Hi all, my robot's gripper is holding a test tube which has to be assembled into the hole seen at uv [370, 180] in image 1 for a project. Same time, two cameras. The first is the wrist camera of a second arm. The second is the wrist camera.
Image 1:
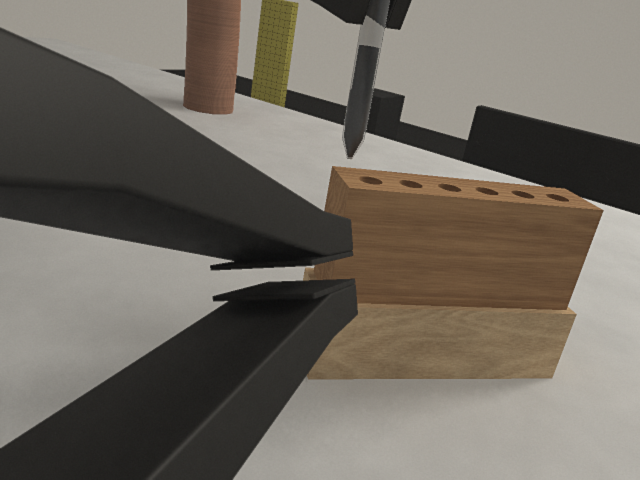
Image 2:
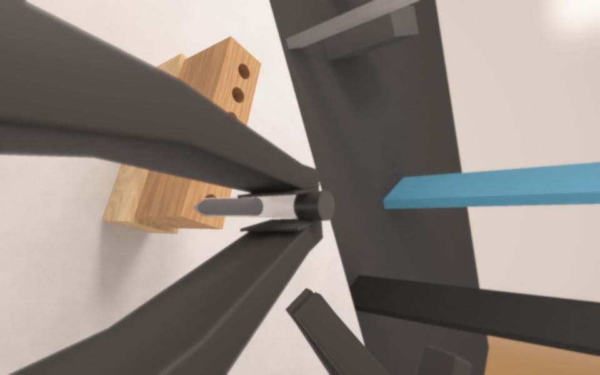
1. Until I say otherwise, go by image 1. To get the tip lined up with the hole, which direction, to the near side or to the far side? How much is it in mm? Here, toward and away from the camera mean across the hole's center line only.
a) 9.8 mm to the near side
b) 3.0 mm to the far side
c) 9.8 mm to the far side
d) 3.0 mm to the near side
a
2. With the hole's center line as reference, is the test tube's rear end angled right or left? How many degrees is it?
Left, 1 deg
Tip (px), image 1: x=349, y=158
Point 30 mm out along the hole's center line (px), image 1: x=384, y=110
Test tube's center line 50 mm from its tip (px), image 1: x=370, y=39
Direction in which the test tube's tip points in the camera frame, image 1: [-0.15, 0.91, 0.39]
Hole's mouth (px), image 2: x=211, y=202
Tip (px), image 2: x=195, y=207
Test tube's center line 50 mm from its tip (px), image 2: x=261, y=206
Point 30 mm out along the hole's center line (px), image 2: x=246, y=201
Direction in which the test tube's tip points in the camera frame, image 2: [-0.79, 0.05, 0.61]
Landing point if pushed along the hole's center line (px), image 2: x=190, y=207
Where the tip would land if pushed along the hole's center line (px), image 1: x=347, y=169
